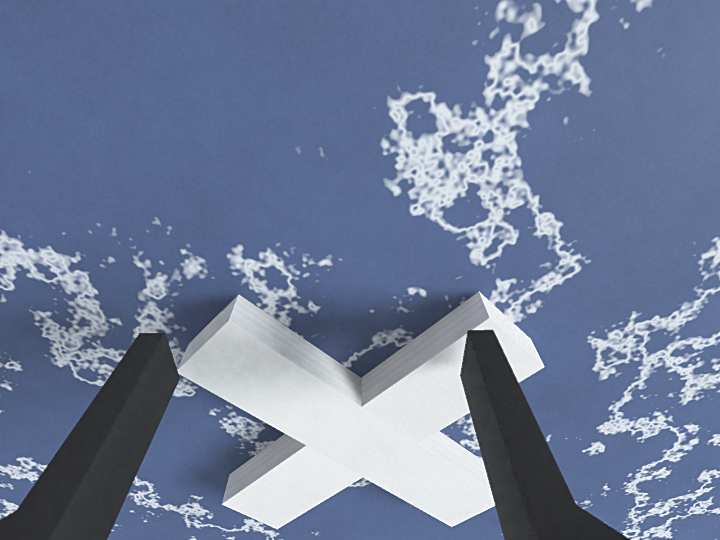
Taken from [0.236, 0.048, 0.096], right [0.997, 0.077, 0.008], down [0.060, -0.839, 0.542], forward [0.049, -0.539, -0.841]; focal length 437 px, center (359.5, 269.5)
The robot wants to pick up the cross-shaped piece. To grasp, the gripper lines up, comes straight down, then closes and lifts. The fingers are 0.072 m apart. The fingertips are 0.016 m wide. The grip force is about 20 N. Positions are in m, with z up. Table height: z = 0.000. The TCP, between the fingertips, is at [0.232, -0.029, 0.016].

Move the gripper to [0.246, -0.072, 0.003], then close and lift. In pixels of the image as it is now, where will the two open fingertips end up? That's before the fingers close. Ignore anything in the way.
[249, 425] and [470, 423]

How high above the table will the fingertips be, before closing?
0.003 m

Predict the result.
It's held firmly, and lifts cleanly.
